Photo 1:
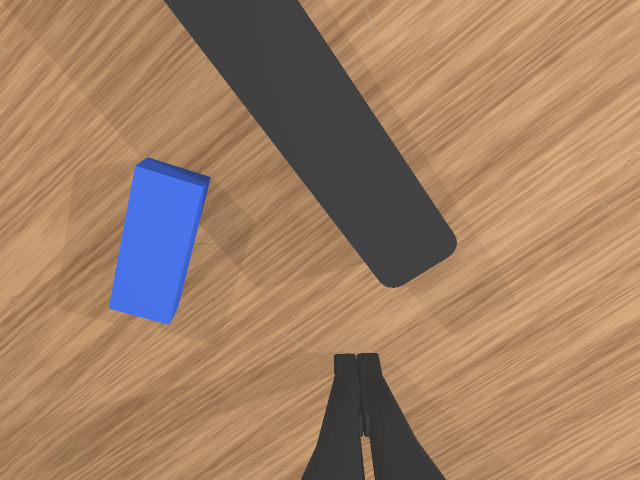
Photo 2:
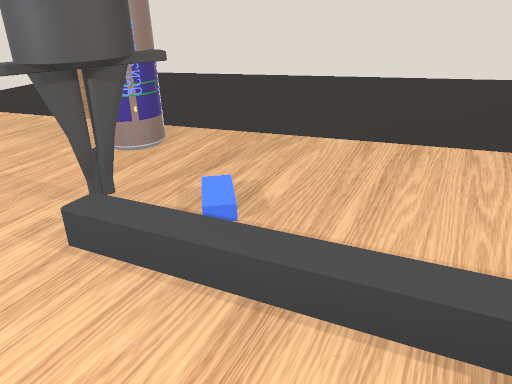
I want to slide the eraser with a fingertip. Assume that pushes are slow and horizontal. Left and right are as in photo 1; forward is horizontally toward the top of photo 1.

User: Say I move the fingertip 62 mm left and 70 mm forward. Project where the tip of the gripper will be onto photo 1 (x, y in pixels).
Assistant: [155, 172]

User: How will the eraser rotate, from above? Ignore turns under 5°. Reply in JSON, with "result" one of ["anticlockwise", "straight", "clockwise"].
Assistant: {"result": "anticlockwise"}
